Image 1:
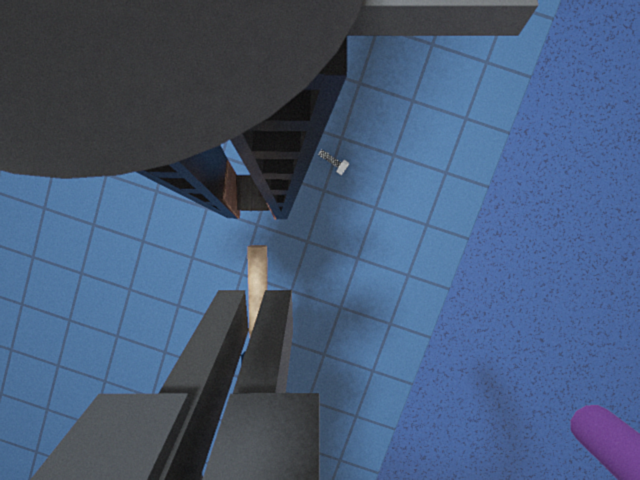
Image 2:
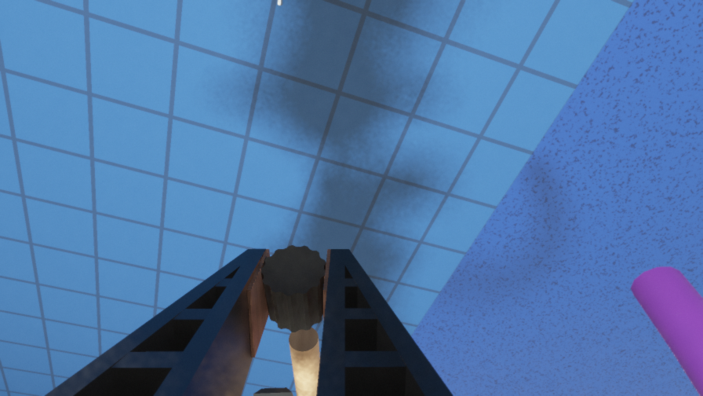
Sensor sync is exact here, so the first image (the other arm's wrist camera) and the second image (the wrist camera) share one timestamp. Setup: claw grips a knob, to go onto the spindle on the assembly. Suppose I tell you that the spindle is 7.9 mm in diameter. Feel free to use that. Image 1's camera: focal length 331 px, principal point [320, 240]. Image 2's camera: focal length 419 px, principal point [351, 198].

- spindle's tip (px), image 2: [303, 338]
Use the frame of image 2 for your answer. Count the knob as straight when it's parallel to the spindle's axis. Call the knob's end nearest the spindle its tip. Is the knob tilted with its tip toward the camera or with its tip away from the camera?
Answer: It's tilted 3° with its tip away from the camera.
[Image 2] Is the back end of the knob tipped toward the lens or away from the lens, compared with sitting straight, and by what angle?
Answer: Toward the lens, 3°
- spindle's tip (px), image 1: [257, 246]
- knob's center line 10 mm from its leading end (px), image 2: [295, 279]
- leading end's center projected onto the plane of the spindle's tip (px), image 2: [302, 342]
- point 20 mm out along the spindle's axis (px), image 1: [256, 196]
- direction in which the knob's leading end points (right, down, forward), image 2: [-0.01, 0.77, 0.64]
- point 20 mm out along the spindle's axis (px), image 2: [298, 287]
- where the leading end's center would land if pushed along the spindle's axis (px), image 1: [256, 246]
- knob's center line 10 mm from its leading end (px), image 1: [254, 184]
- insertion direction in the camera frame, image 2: [0.00, 0.80, 0.60]
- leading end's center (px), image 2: [298, 305]
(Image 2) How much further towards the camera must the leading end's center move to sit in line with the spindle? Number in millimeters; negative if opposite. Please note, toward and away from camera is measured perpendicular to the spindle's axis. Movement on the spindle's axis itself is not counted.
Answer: -1.2
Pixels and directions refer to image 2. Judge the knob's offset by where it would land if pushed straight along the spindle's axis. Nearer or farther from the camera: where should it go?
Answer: farther
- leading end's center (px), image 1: [255, 209]
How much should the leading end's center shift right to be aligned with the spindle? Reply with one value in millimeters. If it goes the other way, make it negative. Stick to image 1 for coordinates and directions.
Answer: 0.5
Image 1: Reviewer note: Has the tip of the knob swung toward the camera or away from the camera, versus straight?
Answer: The tip has swung 3° away from the camera.
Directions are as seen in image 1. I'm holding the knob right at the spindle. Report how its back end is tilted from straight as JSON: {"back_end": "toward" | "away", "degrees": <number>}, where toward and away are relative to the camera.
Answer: {"back_end": "toward", "degrees": 3}
